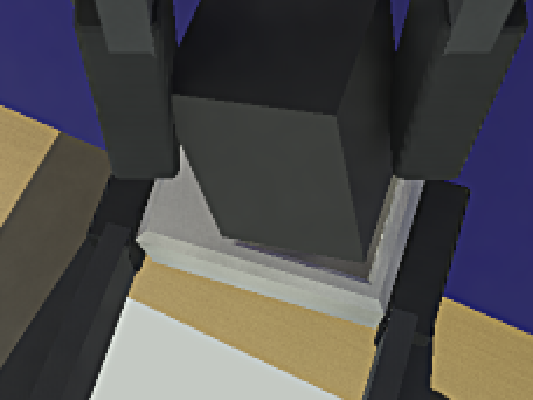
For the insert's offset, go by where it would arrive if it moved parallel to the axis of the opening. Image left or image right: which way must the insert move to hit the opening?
Image right
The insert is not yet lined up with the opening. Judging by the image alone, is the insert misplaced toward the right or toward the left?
Toward the left
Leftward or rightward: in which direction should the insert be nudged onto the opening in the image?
Rightward
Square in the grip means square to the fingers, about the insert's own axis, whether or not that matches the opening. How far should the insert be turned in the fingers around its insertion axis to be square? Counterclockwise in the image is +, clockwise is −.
19.4°
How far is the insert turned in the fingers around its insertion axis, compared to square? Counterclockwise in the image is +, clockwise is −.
-19.4°
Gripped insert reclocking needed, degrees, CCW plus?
+19.4°
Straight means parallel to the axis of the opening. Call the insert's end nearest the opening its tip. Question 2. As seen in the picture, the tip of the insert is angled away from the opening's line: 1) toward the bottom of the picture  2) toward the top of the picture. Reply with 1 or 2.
1
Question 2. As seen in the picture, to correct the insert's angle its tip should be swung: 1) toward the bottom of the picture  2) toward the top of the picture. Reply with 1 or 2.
2
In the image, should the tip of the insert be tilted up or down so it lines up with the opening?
up
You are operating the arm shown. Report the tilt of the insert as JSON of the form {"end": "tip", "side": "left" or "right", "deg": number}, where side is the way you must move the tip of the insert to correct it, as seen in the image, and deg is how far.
{"end": "tip", "side": "left", "deg": 8.8}
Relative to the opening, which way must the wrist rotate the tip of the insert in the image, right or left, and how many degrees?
Left, 8.8 degrees
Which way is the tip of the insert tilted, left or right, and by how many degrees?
Right, 8.8 degrees
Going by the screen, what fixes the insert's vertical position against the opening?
Bring it higher
